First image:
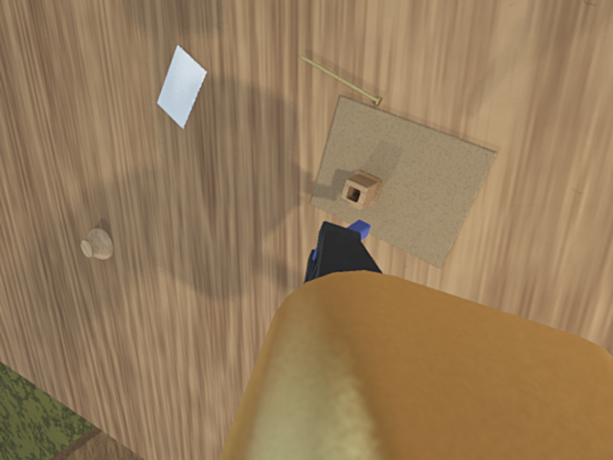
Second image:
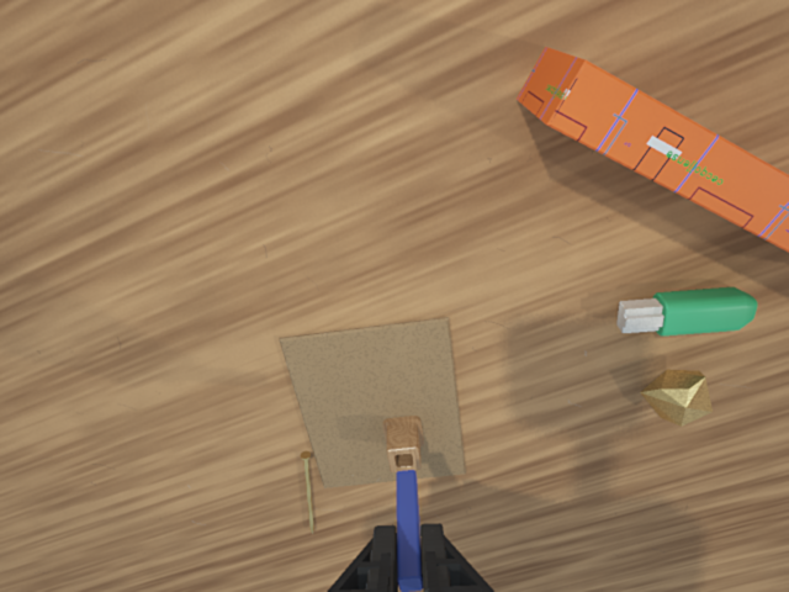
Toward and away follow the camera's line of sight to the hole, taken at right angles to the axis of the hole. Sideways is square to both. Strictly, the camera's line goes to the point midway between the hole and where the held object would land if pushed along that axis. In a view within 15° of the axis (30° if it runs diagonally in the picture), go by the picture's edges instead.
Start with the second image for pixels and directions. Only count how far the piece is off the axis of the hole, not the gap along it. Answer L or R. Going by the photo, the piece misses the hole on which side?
R

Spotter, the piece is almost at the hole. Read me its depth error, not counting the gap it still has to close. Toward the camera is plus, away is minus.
+21 mm

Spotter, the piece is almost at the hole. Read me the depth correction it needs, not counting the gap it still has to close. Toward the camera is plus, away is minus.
-21 mm

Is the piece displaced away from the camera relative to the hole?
No
